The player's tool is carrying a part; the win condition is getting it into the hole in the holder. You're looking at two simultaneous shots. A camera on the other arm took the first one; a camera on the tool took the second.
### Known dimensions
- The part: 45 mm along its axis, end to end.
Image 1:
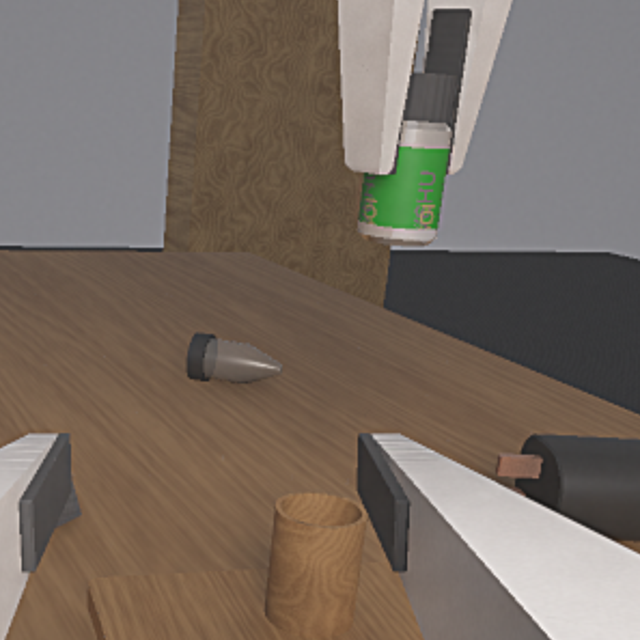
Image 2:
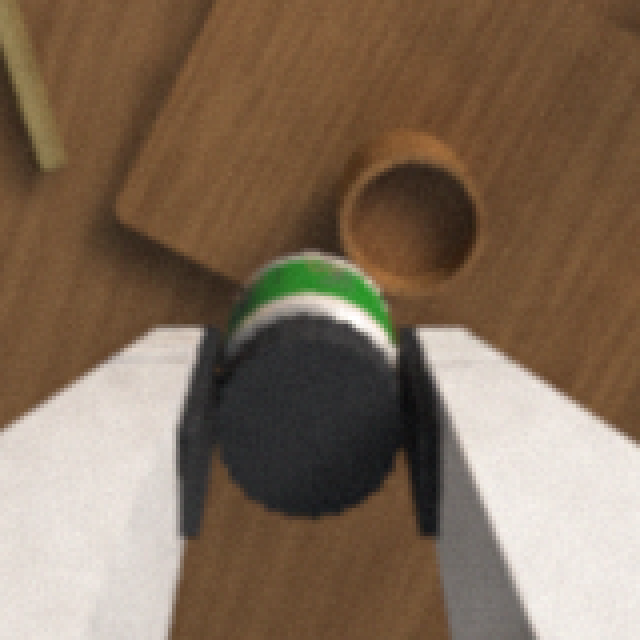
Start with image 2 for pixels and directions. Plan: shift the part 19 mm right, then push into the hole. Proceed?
Yes. It's already straight, so go ahead.

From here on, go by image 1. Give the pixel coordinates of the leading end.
(395, 241)

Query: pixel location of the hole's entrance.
(321, 509)

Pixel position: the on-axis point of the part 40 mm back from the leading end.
(415, 91)

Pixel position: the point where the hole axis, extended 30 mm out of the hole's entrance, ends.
(332, 411)

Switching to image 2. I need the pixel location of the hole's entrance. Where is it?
(413, 226)

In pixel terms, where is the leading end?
(309, 330)

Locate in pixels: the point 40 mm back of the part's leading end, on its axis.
(309, 417)

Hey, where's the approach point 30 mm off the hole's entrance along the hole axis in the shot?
(425, 259)

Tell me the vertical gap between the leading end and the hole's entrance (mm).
77 mm

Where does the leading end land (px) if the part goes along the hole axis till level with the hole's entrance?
(309, 227)

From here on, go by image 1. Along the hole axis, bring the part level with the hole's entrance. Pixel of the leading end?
(362, 495)
